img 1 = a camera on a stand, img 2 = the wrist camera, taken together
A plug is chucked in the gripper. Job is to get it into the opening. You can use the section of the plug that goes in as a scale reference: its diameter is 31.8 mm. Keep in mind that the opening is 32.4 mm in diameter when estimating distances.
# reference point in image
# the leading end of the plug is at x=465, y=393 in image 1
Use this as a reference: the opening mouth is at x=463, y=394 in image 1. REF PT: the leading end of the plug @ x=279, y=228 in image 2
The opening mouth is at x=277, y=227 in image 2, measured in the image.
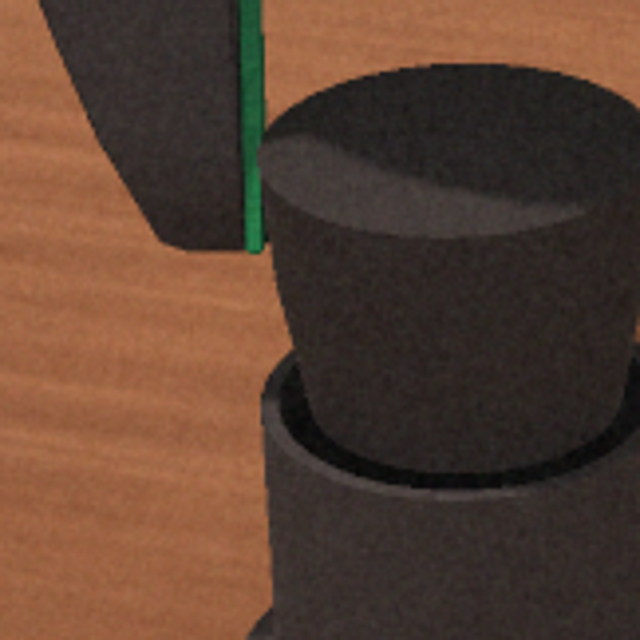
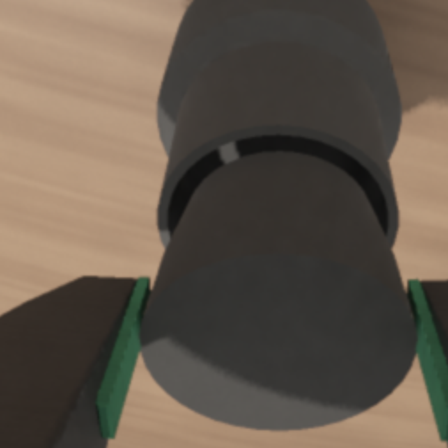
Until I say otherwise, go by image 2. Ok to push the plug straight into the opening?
Yes. It's lined up and straight, so push it straight in.
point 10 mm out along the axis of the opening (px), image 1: x=459, y=292
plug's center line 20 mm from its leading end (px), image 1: x=457, y=186
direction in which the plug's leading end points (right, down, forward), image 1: [0.07, 0.91, 0.40]
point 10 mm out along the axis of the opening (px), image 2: x=277, y=275
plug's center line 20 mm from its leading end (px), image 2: x=278, y=331
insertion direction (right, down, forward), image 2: [0.00, -0.47, 0.88]
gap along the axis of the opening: 0.2 mm
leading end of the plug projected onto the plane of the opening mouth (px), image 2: x=279, y=227
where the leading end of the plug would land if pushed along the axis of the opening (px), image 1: x=465, y=394
